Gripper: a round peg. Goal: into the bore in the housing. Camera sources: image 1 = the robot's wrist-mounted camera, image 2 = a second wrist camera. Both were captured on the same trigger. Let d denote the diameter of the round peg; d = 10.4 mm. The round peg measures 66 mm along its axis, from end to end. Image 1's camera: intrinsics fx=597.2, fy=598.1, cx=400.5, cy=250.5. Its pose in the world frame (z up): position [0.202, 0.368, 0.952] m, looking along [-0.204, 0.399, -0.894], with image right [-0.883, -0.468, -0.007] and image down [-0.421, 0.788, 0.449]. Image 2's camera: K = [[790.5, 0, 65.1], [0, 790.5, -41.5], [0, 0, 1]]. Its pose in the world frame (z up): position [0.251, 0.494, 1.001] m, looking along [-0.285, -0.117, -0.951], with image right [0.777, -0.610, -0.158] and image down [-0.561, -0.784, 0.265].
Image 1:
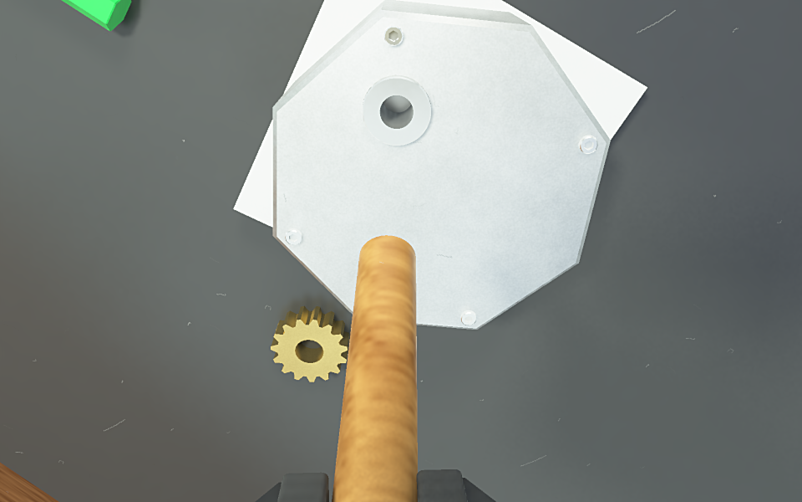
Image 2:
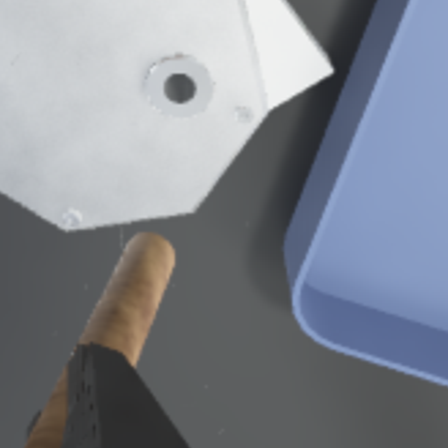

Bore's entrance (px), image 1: (396, 112)
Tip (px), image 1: (387, 258)
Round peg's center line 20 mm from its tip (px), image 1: (383, 338)
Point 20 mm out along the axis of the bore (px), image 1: (395, 129)
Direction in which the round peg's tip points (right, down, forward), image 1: [0.01, -0.62, 0.79]
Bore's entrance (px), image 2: (179, 88)
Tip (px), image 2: (150, 254)
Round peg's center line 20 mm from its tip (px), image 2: (126, 309)
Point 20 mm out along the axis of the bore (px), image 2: (178, 116)
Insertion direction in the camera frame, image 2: [0.16, -0.26, 0.95]
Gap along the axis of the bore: 90.1 mm
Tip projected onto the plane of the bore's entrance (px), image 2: (166, 80)
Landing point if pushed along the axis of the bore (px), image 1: (395, 127)
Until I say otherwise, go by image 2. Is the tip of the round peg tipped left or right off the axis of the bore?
Right
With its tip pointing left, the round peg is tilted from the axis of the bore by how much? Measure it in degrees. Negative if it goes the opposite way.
-10
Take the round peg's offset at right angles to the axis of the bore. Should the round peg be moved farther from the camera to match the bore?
Yes
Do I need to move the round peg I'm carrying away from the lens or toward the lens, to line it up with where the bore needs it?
I need to move it away from the lens.
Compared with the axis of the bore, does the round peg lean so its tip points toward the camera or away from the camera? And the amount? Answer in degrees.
5° away
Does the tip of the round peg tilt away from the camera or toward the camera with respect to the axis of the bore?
Away
